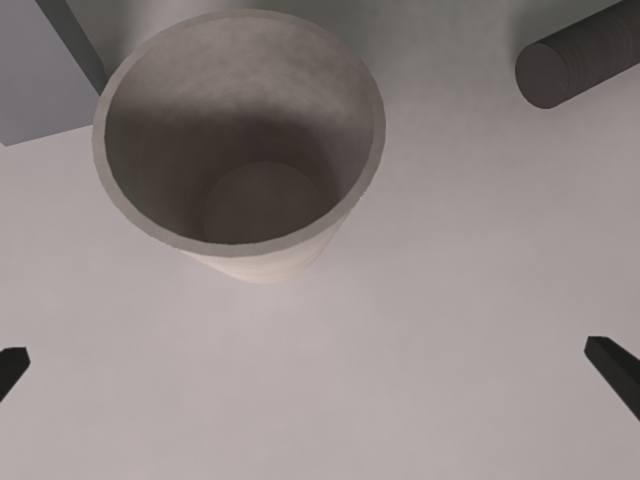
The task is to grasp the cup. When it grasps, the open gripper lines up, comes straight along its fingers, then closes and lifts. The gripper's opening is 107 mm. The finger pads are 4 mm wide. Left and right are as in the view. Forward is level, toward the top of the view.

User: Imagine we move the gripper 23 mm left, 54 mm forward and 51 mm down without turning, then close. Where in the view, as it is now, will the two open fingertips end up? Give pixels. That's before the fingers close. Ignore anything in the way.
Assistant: [83, 205] and [401, 201]

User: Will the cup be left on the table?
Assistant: No

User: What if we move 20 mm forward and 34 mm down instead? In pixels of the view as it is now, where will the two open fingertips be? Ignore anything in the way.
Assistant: [117, 293] and [502, 286]

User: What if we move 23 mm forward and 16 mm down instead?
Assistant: [89, 263] and [529, 256]

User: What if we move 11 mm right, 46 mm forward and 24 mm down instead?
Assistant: [156, 192] and [542, 188]

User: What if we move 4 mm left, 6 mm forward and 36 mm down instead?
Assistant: [97, 347] and [494, 340]
